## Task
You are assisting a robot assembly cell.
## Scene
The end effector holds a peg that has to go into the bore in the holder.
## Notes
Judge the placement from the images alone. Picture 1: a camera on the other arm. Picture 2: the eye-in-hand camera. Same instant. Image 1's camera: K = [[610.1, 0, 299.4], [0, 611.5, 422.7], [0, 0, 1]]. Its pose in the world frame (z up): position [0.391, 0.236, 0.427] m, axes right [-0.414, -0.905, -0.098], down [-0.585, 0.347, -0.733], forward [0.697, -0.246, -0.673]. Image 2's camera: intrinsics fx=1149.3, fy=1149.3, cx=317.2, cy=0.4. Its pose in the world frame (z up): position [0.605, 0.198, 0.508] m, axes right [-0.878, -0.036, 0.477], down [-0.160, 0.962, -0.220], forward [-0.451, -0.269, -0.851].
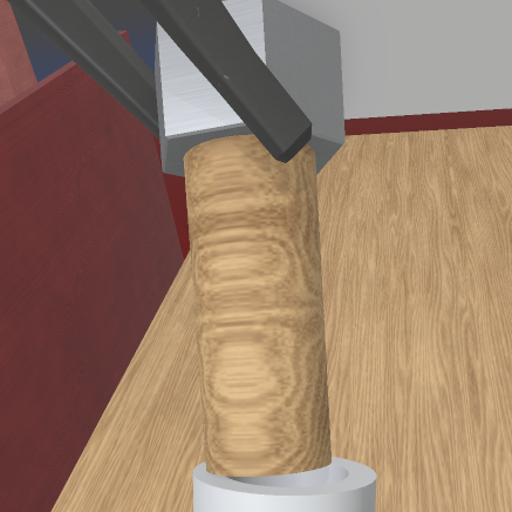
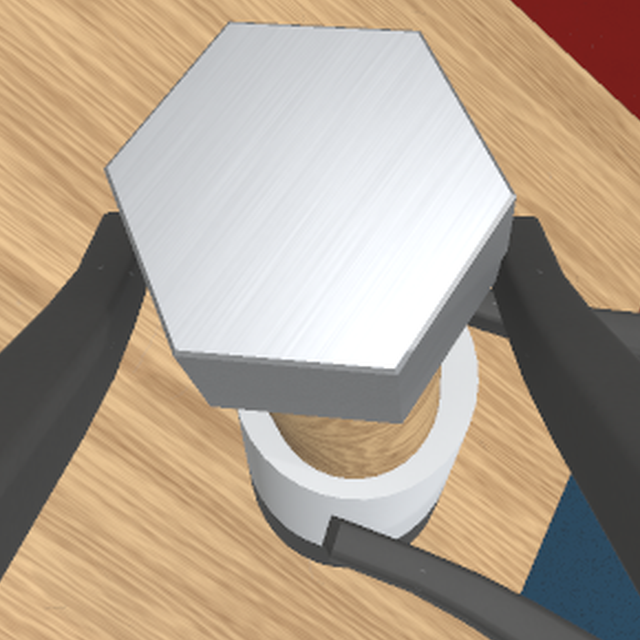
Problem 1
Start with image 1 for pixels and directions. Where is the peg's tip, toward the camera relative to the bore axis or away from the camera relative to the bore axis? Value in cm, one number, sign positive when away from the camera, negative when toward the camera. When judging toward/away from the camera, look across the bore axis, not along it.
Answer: -0.11
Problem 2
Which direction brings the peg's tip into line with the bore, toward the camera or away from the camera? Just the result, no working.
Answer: away
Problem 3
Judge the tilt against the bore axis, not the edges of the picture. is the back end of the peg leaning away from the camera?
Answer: yes
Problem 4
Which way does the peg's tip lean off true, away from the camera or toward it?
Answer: Toward
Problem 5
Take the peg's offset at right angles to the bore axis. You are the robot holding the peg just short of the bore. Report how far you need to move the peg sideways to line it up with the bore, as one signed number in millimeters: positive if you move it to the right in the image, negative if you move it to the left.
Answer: +4.0 mm
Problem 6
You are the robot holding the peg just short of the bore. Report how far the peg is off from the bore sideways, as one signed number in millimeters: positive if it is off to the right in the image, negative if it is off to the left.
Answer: -4.0 mm
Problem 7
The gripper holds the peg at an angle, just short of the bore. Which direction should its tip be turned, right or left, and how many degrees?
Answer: Left, 5 degrees
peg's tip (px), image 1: (269, 464)
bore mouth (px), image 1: (285, 470)
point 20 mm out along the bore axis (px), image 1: (287, 391)
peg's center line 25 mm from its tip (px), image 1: (262, 363)
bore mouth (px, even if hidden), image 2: (355, 368)
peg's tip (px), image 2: (354, 388)
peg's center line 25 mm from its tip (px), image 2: (345, 352)
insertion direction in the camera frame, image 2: [0.00, 0.57, 0.82]
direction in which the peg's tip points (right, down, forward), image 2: [0.08, 0.52, 0.85]
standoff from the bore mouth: 0.17 cm
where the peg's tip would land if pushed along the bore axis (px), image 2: (354, 390)
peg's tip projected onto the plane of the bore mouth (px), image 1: (269, 471)
